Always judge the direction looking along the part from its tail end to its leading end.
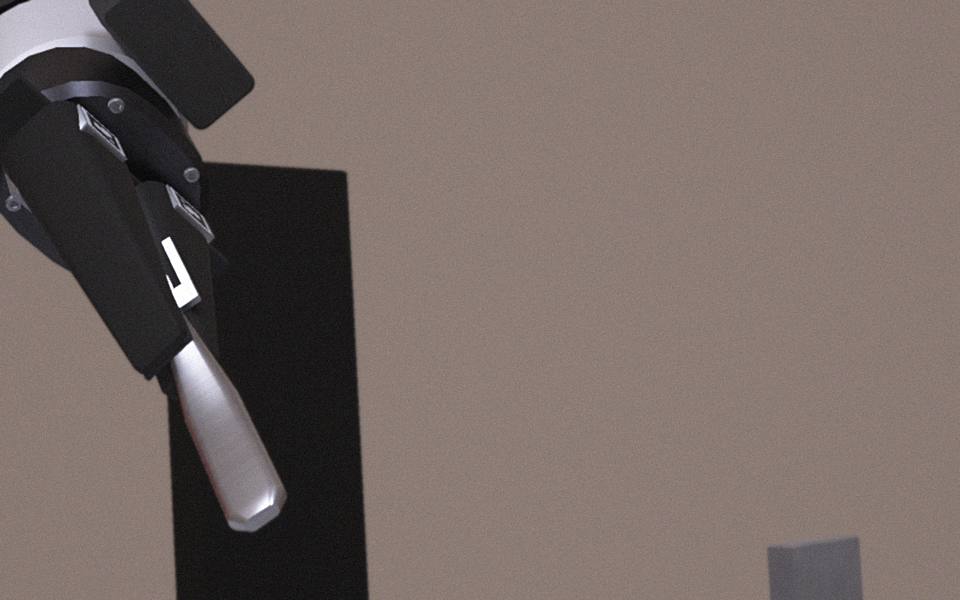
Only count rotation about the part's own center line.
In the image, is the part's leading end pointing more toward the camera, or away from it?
toward
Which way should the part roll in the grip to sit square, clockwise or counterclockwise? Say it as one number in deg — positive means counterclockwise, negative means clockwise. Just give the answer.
-10
